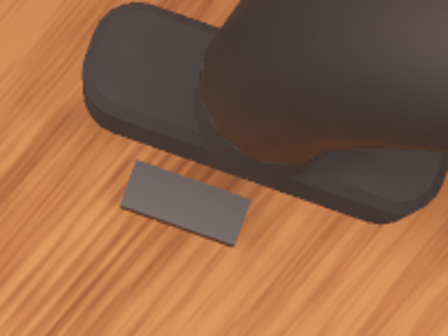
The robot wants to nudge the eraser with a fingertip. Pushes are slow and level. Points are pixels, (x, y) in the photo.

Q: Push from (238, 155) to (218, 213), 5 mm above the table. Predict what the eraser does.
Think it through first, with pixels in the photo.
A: In the photo, it goes mostly down.
The center of mass is at (184, 204).
The push's line passes right of the center of mass.
Pushing down, right of the center of mass, turns it clockwise.
Answer: It slides, and turns clockwise by about 30° (seen from above).
